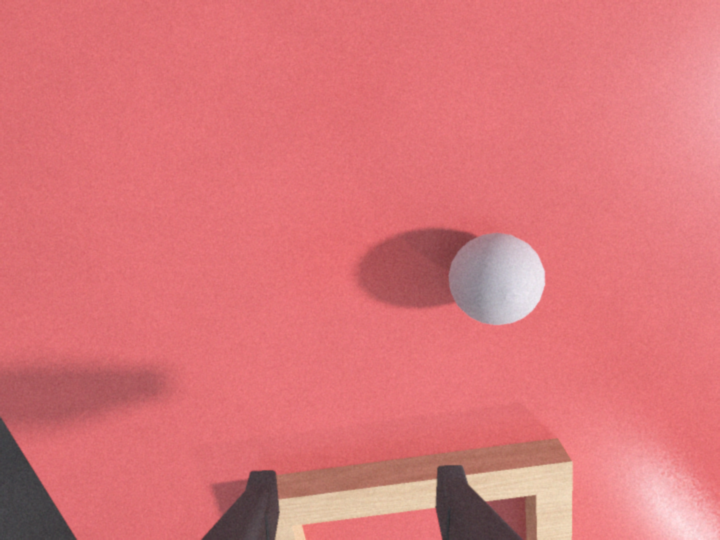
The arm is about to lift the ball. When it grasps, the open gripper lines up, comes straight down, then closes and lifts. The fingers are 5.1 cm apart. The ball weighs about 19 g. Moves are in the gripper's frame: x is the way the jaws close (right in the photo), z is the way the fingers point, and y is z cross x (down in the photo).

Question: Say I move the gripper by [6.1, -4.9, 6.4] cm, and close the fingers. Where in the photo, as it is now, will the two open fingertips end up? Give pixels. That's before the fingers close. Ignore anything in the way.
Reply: [437, 276] and [558, 273]

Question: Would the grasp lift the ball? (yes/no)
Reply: yes

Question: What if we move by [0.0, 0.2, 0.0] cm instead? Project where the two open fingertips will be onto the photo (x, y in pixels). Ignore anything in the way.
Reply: [278, 496] and [435, 492]

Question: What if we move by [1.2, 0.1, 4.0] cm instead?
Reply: [322, 416] and [448, 413]

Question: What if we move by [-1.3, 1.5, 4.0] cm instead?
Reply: [262, 444] and [385, 441]

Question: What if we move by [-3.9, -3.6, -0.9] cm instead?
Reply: [123, 419] and [308, 414]
